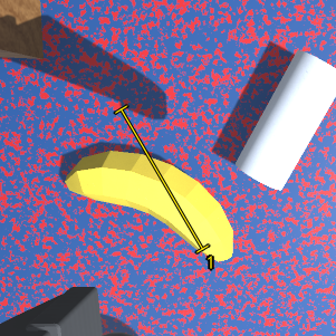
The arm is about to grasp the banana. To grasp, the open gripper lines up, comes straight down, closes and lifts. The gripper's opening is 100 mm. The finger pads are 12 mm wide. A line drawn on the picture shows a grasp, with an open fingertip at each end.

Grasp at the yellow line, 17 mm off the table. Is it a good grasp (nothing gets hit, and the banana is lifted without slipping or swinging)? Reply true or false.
false
